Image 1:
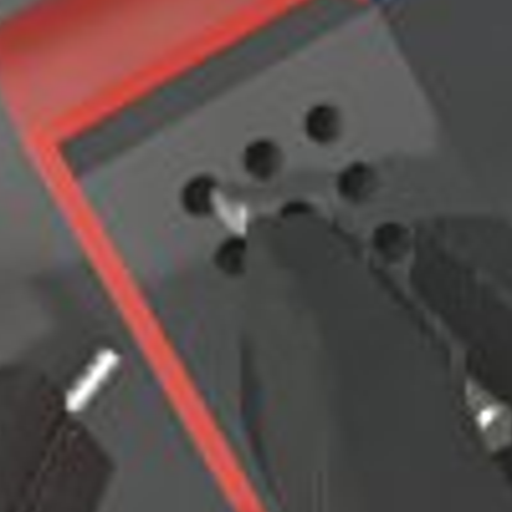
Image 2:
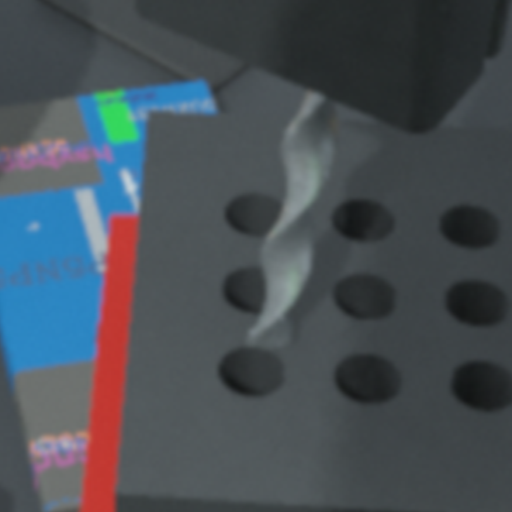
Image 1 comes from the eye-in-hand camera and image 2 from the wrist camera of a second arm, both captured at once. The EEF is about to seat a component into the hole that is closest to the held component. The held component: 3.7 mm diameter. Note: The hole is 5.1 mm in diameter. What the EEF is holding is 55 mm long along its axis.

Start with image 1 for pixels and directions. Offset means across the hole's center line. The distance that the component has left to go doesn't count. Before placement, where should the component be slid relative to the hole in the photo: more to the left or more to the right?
It should be slid more to the left.

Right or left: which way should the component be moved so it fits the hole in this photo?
left

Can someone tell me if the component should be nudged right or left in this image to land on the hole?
It should be nudged left.

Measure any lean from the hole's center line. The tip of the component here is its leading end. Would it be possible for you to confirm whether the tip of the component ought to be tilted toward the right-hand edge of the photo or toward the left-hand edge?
It ought to be tilted toward the right-hand edge.

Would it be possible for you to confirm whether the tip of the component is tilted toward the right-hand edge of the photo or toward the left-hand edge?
It is tilted toward the left-hand edge.
